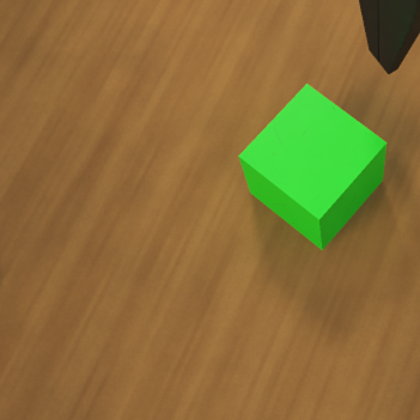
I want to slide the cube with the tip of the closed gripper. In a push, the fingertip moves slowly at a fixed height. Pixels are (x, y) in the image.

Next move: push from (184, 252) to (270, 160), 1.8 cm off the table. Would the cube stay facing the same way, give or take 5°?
No
